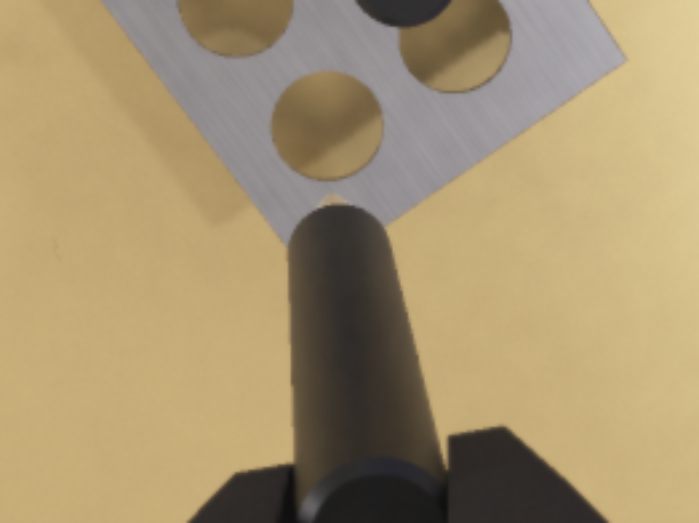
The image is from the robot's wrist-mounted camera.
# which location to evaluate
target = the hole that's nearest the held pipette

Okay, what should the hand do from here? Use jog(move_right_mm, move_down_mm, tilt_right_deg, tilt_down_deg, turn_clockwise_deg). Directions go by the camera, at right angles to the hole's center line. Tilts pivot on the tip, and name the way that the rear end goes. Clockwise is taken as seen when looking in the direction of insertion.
jog(0.8, -0.6, 0, 0, 0)

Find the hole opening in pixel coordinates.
(327, 126)

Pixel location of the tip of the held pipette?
(332, 201)

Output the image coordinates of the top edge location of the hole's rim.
(327, 70)

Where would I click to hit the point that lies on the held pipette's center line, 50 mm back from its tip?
(348, 321)

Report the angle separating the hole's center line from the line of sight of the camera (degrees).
13°

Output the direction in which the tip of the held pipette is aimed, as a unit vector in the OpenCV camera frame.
[-0.06, -0.26, 0.96]

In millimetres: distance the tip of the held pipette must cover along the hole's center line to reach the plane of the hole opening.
Hard to tell when looking along the axis: about 35 to 62 mm. A side view would settle it.

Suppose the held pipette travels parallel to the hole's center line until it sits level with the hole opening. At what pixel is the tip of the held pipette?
(322, 130)

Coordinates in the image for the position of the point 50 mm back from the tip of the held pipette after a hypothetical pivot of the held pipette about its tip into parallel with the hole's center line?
(349, 324)
